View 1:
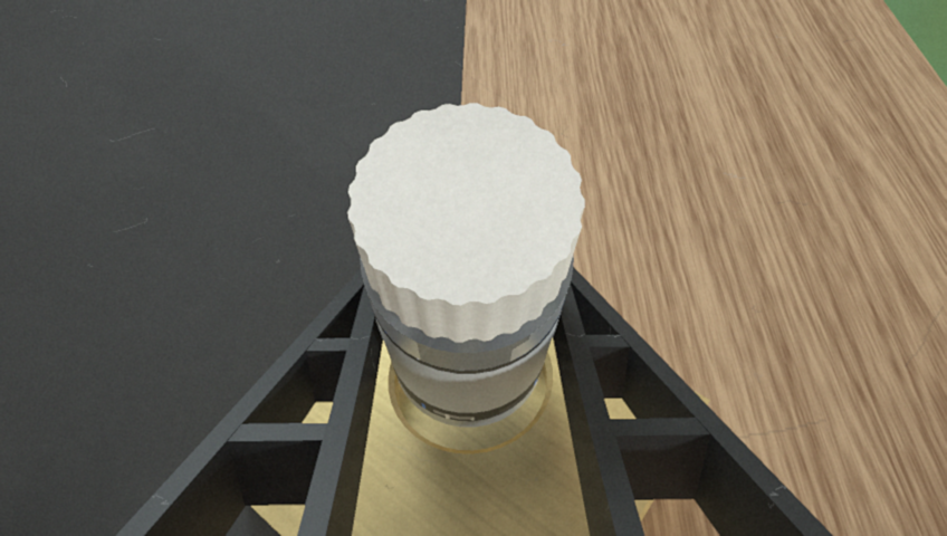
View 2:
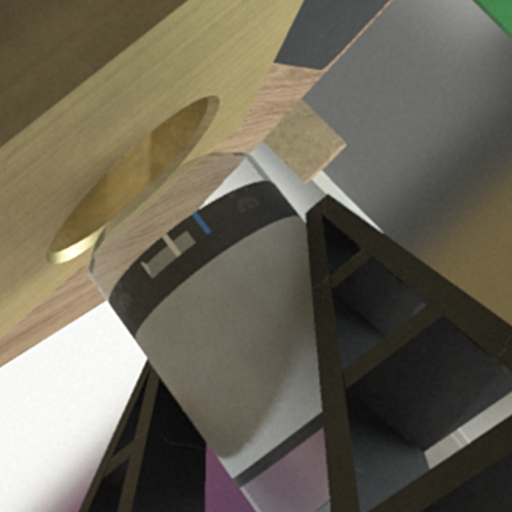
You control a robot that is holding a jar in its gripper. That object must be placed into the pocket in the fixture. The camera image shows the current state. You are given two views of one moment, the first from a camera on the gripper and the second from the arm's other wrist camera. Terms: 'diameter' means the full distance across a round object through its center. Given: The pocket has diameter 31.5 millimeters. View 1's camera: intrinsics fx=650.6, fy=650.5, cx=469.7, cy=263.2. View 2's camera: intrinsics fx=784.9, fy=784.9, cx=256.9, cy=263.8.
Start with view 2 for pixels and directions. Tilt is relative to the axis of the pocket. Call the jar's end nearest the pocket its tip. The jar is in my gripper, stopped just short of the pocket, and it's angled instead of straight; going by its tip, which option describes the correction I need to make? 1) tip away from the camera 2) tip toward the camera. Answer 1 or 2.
2
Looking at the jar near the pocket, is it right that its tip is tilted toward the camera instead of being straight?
No
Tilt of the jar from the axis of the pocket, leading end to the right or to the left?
Right
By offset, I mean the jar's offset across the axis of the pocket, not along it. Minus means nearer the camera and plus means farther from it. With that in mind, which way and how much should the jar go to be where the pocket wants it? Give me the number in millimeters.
-1 mm
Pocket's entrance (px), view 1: (469, 373)
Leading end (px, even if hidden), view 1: (468, 355)
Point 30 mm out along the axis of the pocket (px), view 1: (458, 288)
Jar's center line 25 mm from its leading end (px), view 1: (467, 307)
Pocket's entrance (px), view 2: (136, 181)
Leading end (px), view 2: (166, 209)
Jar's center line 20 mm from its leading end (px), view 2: (248, 318)
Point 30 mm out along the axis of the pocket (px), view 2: (282, 330)
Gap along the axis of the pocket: 6 mm
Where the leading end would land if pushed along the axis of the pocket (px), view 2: (138, 181)
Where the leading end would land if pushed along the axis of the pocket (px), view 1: (470, 369)
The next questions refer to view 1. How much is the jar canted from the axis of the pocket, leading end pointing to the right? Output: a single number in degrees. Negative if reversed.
-2
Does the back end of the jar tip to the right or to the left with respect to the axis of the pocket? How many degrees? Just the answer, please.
2° right
